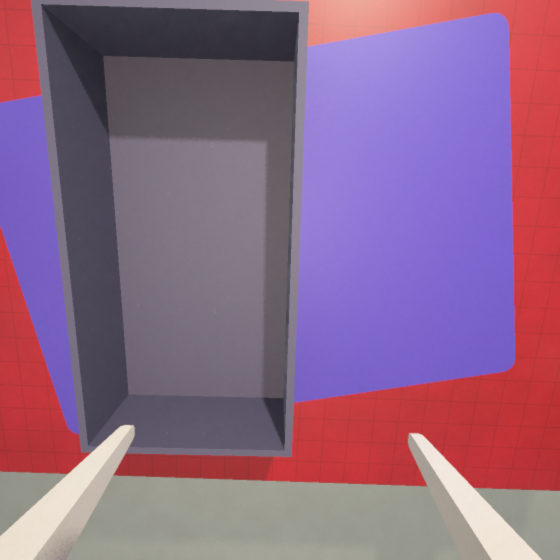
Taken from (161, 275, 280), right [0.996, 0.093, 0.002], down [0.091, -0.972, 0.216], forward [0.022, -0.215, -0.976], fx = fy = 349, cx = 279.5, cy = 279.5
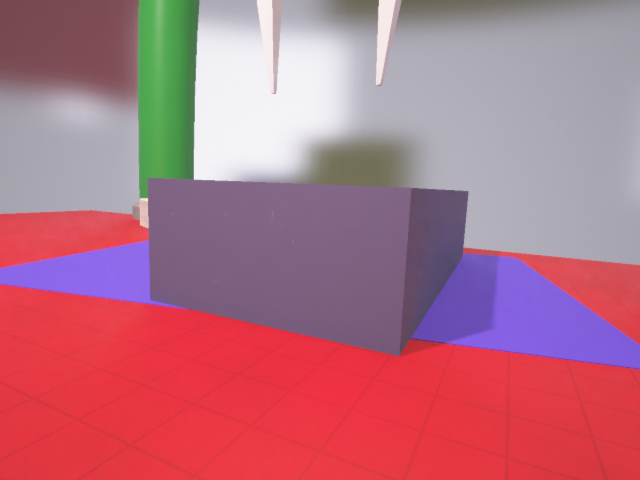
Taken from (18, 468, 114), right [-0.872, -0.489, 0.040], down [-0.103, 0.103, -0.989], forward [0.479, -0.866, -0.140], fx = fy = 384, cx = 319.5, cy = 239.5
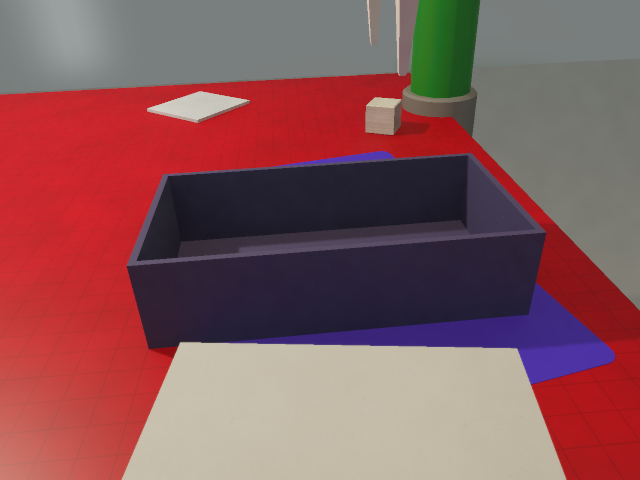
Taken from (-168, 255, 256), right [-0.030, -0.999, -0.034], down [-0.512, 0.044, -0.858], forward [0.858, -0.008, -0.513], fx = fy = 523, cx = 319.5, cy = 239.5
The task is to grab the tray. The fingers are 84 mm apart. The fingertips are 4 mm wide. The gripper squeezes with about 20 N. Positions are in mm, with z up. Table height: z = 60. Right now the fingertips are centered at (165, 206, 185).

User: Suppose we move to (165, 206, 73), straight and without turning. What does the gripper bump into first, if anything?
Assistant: Nothing

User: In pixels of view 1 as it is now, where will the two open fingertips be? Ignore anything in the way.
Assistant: (208, 314) and (343, 318)
